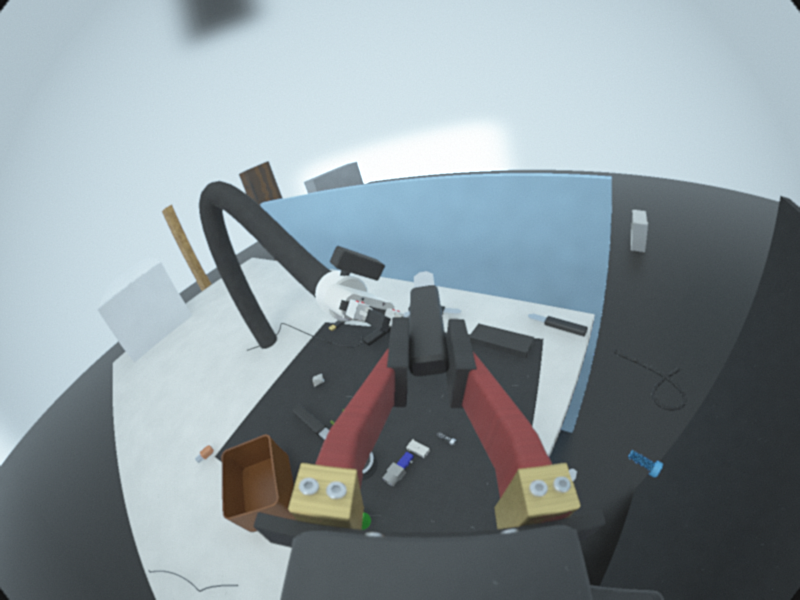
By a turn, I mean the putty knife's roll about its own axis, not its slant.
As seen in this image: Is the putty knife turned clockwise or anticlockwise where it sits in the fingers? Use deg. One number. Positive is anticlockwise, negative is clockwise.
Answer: +12

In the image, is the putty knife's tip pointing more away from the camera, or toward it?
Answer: away

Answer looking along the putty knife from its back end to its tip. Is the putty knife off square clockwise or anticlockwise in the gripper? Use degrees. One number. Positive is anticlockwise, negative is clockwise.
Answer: +12
